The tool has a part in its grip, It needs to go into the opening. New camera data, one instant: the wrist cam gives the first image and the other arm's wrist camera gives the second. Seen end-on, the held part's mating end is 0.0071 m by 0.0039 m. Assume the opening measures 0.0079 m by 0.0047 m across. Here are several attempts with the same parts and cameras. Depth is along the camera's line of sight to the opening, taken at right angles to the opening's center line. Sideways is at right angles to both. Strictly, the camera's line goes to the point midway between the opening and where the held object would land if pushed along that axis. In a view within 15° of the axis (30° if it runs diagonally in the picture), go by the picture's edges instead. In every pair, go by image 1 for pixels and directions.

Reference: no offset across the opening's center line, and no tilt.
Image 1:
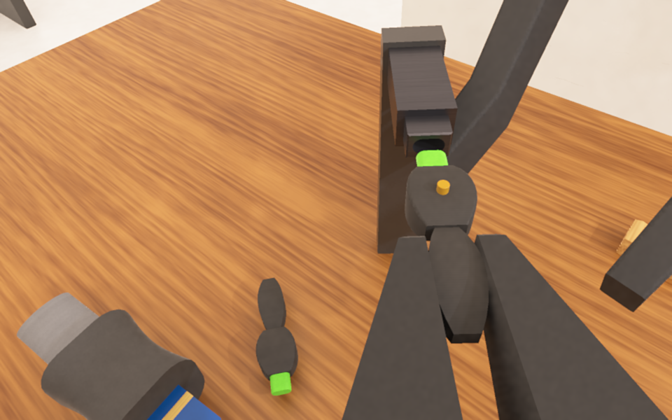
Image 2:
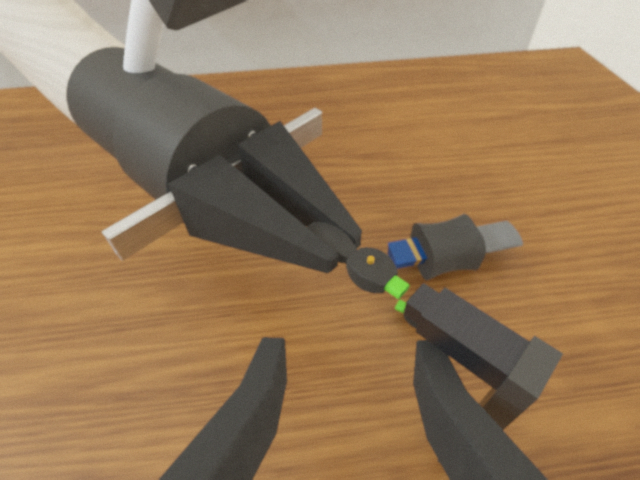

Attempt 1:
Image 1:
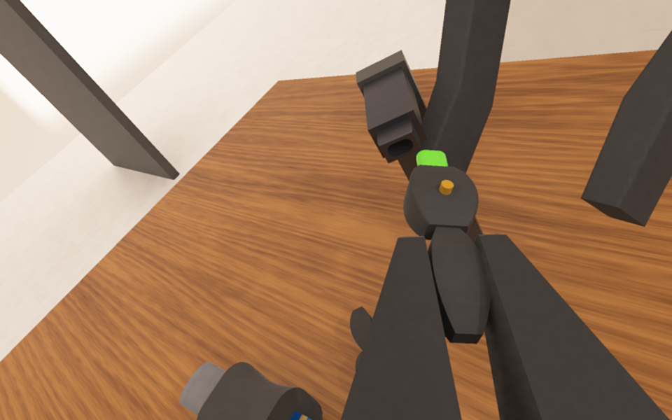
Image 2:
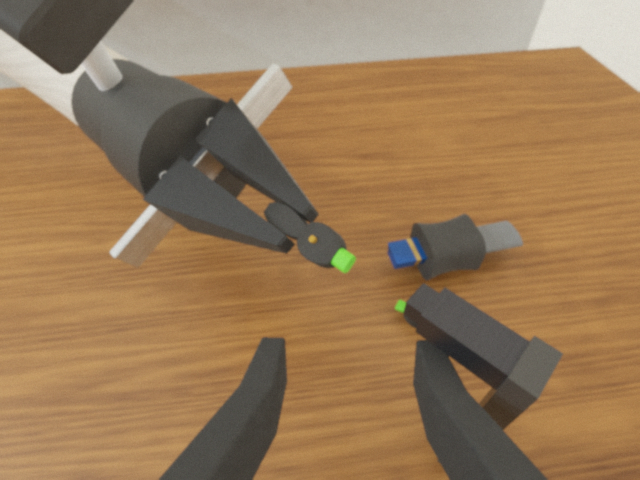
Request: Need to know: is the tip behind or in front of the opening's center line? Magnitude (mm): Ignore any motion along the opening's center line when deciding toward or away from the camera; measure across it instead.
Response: in front, 10.5 mm
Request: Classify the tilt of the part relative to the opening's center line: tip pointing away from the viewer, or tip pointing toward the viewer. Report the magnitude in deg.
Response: toward, 7°
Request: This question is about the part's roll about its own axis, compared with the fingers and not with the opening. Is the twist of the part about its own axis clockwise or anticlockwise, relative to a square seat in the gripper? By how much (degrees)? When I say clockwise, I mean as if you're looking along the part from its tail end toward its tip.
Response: clockwise, 8°
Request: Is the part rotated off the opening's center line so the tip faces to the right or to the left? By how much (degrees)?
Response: right, 3°
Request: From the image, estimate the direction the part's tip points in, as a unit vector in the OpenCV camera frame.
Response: [0.00, -0.74, 0.67]

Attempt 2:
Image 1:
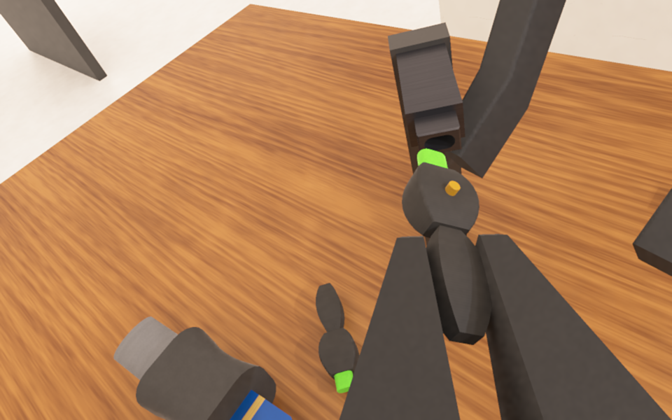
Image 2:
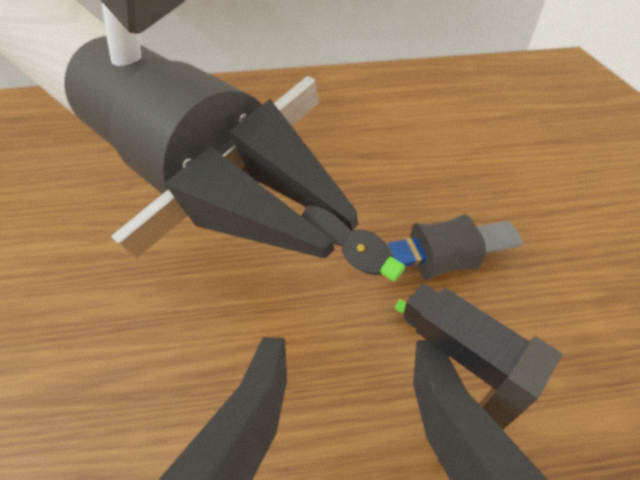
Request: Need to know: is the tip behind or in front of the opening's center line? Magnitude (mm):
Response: in front, 4.1 mm
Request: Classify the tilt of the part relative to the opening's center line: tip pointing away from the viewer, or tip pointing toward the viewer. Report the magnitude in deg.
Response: 0°
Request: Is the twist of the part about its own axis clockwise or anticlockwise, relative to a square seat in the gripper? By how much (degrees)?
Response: clockwise, 22°
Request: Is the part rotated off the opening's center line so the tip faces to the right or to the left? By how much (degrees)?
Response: 0°
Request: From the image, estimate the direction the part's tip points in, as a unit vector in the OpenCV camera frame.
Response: [0.00, -0.74, 0.67]

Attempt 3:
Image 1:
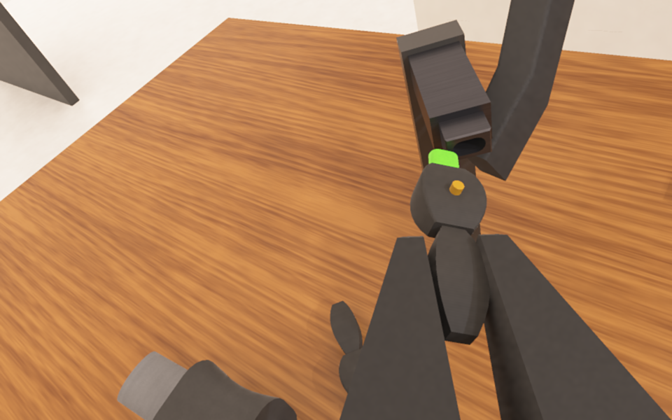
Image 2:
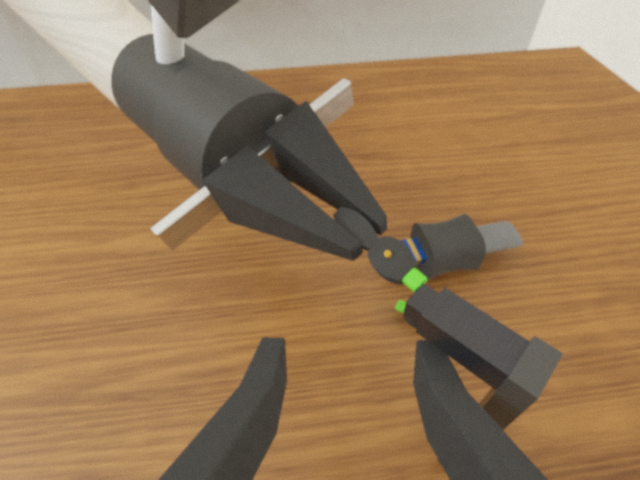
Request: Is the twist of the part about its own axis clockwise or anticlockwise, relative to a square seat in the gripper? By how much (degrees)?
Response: clockwise, 14°
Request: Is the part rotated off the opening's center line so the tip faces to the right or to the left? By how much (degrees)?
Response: right, 9°
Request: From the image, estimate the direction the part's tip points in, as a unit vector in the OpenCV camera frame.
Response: [0.09, -0.74, 0.66]

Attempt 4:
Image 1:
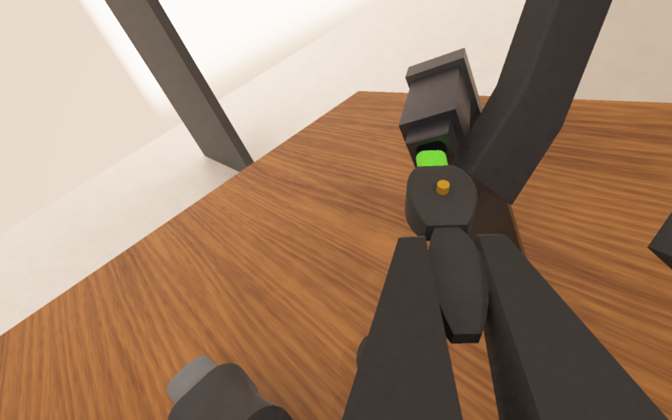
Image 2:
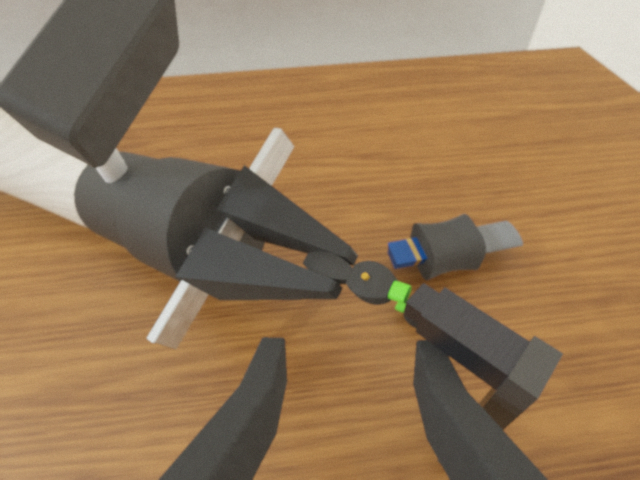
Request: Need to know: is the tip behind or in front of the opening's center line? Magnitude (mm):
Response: behind, 0.2 mm
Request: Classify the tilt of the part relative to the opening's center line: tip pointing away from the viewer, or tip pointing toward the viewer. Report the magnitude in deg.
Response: toward, 10°
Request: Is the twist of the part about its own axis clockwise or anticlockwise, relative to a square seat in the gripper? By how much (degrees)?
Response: 0°
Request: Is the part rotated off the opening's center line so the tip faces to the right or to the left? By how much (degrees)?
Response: left, 13°
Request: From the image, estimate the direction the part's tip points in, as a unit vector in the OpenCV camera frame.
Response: [0.00, -0.74, 0.67]
